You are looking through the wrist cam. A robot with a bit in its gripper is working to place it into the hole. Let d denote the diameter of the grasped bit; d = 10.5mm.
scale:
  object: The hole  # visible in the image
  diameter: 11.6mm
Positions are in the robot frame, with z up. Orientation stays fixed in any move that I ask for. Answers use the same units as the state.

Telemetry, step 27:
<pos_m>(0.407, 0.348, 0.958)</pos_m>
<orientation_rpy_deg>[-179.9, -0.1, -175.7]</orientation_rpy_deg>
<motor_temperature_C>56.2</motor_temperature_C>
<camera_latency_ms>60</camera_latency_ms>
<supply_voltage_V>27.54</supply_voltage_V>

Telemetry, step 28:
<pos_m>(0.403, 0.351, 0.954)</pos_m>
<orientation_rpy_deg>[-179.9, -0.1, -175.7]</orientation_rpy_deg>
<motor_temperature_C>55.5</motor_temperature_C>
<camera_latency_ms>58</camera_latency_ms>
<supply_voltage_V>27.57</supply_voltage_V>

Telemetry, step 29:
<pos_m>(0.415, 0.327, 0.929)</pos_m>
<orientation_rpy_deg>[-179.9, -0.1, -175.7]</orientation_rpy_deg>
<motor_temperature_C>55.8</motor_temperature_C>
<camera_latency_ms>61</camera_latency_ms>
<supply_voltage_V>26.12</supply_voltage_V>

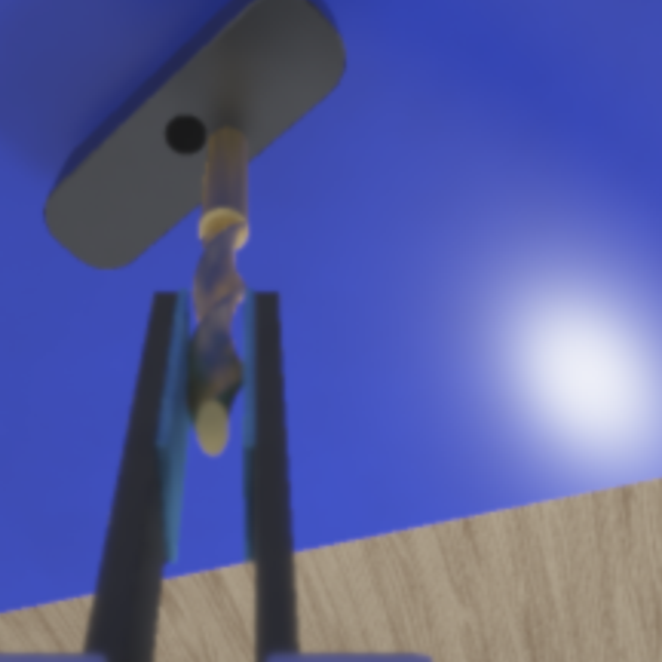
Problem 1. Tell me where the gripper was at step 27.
(0.407, 0.348, 0.958)

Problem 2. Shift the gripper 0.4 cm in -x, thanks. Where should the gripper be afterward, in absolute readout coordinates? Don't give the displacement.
(0.411, 0.327, 0.929)
